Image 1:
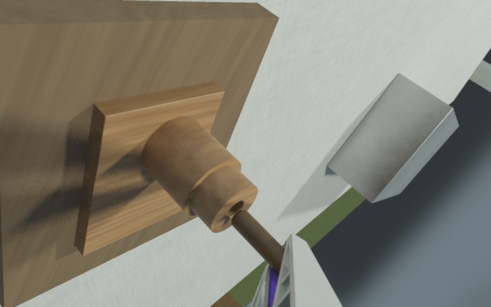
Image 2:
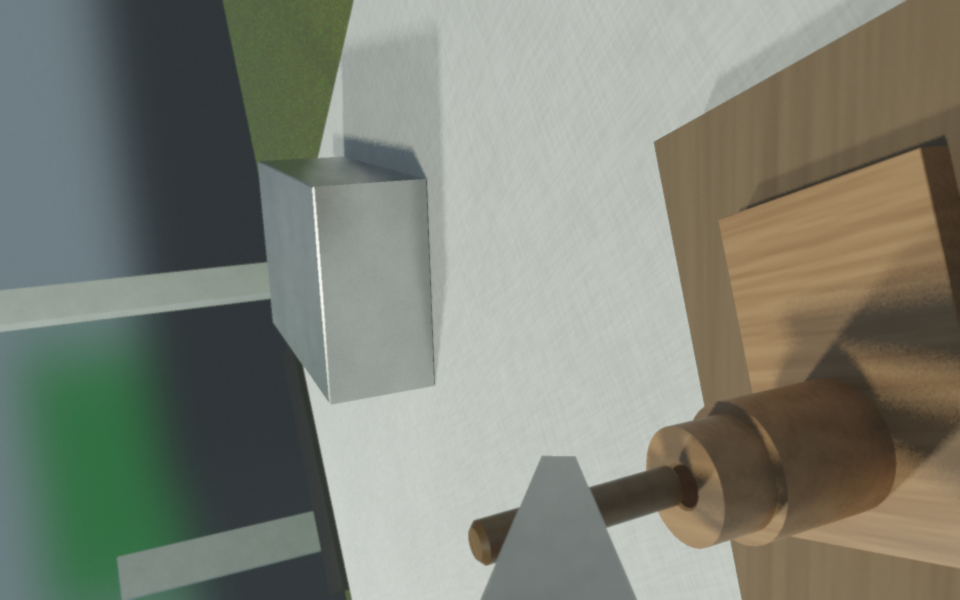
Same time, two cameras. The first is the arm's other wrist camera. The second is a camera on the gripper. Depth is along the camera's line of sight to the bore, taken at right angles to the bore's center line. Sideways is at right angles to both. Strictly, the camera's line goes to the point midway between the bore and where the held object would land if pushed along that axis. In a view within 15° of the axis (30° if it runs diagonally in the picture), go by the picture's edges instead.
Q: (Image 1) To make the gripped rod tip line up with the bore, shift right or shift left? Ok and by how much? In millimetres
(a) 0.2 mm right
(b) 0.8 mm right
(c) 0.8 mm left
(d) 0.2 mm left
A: b

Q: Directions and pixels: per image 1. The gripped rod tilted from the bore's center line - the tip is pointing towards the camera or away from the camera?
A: away
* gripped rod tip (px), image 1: [237, 215]
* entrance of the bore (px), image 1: [235, 209]
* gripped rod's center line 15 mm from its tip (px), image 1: [273, 252]
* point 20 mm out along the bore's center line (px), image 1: [283, 259]
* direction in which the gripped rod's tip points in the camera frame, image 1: [-0.67, -0.61, 0.43]
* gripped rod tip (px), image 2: [674, 484]
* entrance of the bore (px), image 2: [682, 486]
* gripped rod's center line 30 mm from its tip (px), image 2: [494, 538]
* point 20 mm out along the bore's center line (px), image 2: [566, 518]
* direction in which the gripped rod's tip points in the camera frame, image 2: [0.90, -0.14, 0.41]
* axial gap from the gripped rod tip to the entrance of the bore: 1.7 mm
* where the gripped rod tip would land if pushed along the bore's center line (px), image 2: [683, 481]
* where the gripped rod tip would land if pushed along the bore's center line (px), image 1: [233, 211]
